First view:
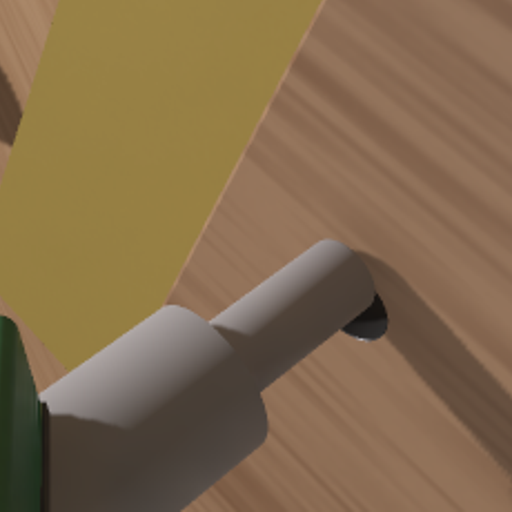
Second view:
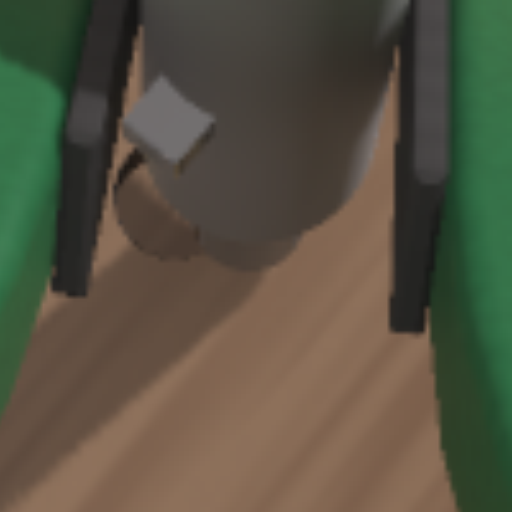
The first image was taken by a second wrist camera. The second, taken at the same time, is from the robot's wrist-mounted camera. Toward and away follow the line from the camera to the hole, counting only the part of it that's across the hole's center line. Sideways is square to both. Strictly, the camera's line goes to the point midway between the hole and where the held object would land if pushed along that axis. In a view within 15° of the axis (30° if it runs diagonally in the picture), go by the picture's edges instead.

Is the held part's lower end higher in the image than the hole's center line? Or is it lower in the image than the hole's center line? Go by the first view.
higher
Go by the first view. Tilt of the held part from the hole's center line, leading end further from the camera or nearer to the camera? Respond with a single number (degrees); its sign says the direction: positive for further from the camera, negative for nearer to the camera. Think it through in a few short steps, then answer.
Leading end at [345, 272]
20 mm back along its center line: [135, 431]
If it were straight, that would be at [162, 435]
The difference has a component of 21.2 px further from the camera
At about 8.26 px/mm, that's 21.2 / 8.26 = 2.6 mm
Its rear end leans asin(2.6 / 20) = 7° that way, so its leading end points nearer to the camera
So: -7
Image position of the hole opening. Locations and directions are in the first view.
[351, 304]
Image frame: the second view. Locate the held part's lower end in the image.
[249, 215]
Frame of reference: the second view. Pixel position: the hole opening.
[175, 195]
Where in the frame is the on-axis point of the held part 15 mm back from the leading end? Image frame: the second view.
[260, 113]
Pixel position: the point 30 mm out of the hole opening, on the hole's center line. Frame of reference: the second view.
[212, 69]
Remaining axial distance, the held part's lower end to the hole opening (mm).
1.1 mm
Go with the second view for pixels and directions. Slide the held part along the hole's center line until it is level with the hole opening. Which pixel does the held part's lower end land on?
[247, 218]
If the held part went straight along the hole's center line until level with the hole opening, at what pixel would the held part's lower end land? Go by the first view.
[353, 265]
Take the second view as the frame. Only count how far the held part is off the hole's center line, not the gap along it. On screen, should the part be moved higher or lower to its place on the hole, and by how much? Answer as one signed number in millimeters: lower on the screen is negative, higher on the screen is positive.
+1.0 mm
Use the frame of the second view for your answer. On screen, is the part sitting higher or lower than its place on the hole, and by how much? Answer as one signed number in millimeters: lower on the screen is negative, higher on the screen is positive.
-1.0 mm
